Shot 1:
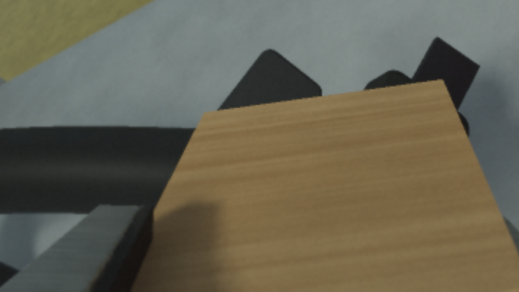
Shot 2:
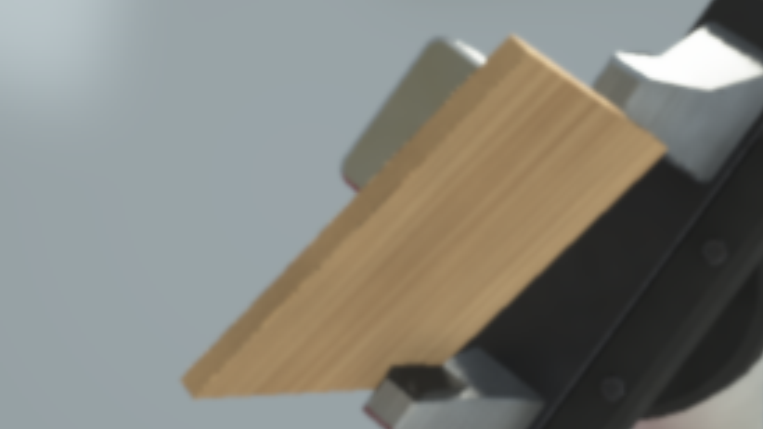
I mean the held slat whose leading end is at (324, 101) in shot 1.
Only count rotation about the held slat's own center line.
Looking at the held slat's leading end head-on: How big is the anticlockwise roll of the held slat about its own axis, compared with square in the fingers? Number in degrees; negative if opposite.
-11
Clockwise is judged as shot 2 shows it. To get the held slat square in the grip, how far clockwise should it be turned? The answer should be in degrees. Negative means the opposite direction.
-11
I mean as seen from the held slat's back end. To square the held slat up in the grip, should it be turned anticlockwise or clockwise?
clockwise
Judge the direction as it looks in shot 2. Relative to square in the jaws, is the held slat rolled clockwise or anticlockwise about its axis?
clockwise
